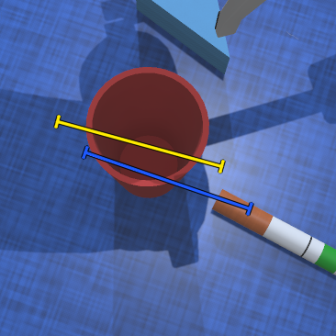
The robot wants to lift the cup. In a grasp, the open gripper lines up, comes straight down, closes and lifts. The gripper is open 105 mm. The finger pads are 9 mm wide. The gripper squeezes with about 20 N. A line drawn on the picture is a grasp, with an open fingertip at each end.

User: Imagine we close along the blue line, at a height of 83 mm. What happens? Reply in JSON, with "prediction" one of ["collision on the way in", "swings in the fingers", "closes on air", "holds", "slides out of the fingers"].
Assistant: {"prediction": "slides out of the fingers"}
